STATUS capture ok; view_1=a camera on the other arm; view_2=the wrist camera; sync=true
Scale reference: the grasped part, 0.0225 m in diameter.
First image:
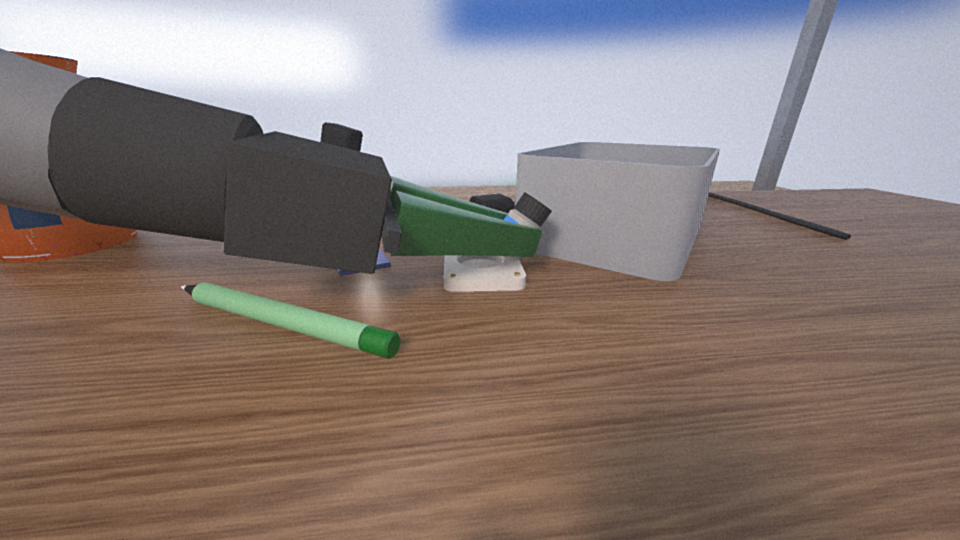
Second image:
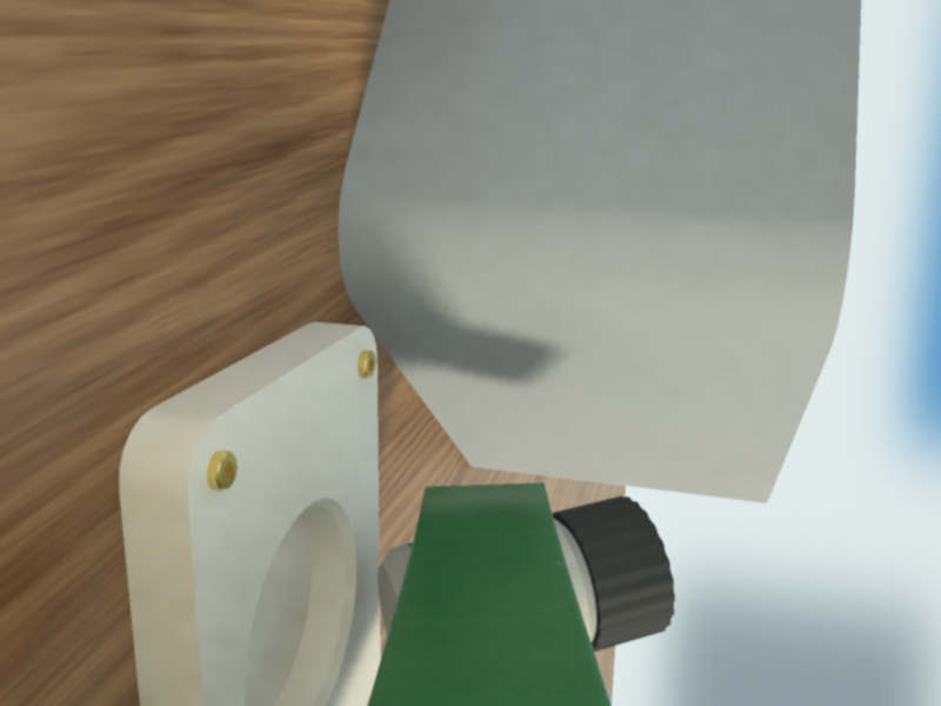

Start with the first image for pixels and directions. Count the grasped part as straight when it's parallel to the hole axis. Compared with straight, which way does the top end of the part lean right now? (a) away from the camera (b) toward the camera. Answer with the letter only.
a
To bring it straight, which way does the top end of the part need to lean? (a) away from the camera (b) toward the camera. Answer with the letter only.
b
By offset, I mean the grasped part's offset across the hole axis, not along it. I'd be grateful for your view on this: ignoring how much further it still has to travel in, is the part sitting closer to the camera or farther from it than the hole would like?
closer
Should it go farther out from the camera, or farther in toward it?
Farther out from the camera, 6 mm.
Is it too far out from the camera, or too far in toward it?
Too far in toward the camera, 6 mm.
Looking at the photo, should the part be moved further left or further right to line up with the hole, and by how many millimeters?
Further left, 14 mm
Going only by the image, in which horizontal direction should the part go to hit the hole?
Leftward
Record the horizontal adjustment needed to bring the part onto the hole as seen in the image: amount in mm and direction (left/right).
14 mm left
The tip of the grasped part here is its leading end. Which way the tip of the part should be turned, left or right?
It should be turned to the right.
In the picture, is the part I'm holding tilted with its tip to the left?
Yes
